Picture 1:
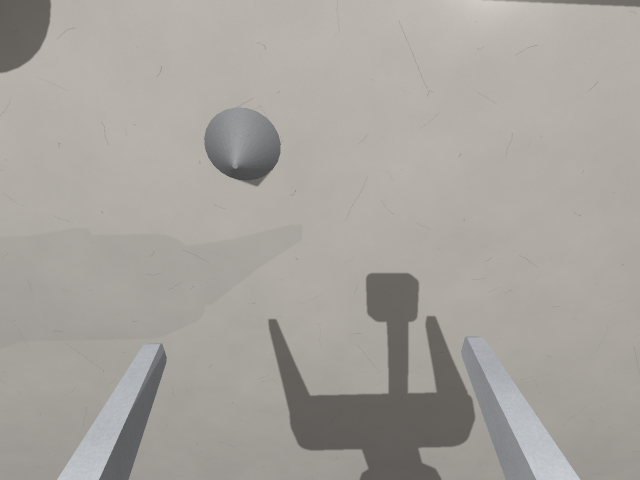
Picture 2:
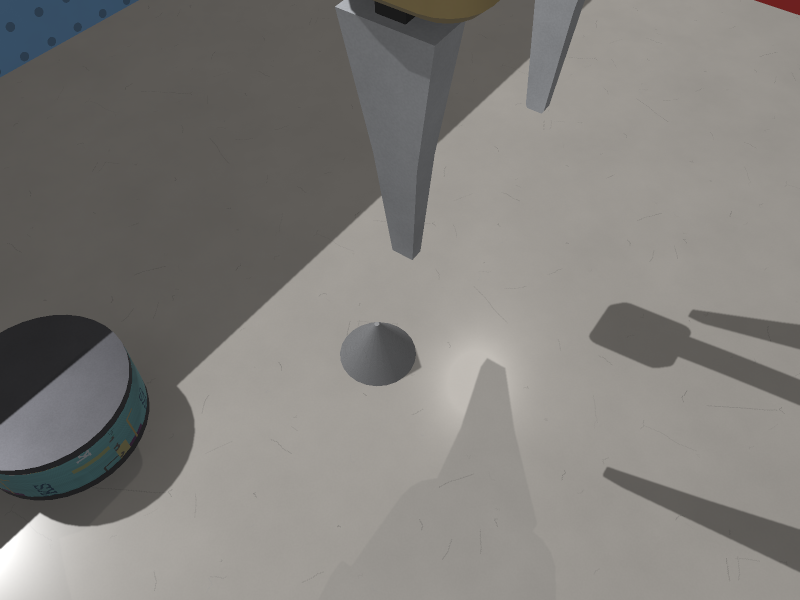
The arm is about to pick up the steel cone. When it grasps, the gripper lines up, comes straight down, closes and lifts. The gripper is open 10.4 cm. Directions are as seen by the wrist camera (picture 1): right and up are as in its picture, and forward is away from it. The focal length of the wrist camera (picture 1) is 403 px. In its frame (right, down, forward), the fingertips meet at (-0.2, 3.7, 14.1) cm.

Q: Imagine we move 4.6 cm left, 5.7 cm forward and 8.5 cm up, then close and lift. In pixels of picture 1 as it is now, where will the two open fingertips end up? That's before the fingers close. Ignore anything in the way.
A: (114, 144) and (327, 142)

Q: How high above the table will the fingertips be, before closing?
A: 2.4 cm

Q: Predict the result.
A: The fingers miss it, and close on air.

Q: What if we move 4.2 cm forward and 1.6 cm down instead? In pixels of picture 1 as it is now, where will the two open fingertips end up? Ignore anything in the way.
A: (200, 359) and (430, 354)

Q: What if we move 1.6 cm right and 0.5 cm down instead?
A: (212, 365) and (510, 359)
